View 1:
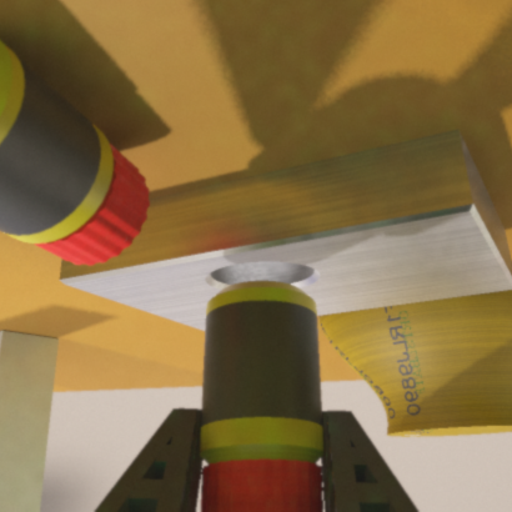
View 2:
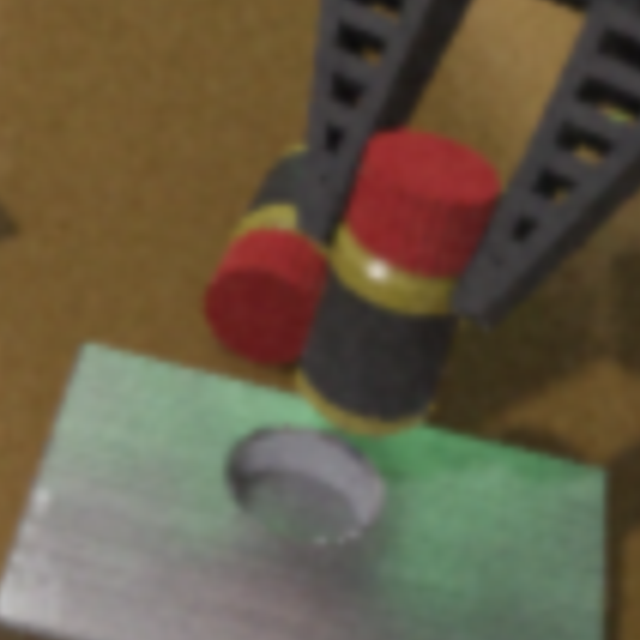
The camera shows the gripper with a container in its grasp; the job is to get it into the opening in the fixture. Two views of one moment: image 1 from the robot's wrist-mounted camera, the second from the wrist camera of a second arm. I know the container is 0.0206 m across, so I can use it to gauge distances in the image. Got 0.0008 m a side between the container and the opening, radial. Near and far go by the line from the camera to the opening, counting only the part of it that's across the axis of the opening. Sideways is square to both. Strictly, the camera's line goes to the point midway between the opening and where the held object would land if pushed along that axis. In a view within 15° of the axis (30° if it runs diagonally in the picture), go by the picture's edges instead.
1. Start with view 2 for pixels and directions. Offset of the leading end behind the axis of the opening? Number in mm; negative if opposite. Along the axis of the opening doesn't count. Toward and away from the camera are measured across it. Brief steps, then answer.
View 2: leading end at (359, 401), opening at (304, 481)
View 1: leading end at (261, 297), opening at (262, 278)
Let g be the gap along the axis, d the offset away from view 2's camera, and s the offset to the right in view 2
s ≈ 4.2 mm
In view 2 it looks 13.7 mm out along the axis: 0.73 g + 0.68 d - 0.01 s = 13.7
In view 1 it looks 3.4 mm out along the axis: 0.96 g - 0.25 d - 0.09 s = 3.4
Solving: g = 7.2 mm, d = 12.5 mm
Final answer: 12.5

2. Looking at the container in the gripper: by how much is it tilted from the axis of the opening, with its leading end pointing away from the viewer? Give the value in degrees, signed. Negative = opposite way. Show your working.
Leading end at (359, 401)
30 mm back along its center line: (413, 232)
If it were straight, that would be at (407, 244)
The difference has a component of 14.2 px away from the viewer
At about 4.14 px/mm, that's 14.2 / 4.14 = 3.4 mm
Its back end leans asin(3.4 / 30) = 7° that way, so its leading end points toward the viewer
Final answer: -7

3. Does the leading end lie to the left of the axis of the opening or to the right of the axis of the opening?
right

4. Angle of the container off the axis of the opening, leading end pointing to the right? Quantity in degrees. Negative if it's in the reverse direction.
-1
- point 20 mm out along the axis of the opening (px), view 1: (265, 378)
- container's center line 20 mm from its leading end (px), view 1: (261, 409)
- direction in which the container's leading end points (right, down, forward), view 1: [-0.01, -0.82, 0.57]
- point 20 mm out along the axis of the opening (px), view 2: (335, 381)
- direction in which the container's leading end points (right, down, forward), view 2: [-0.12, 0.85, 0.52]
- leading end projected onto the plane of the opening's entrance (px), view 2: (348, 436)
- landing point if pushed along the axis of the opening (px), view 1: (260, 260)
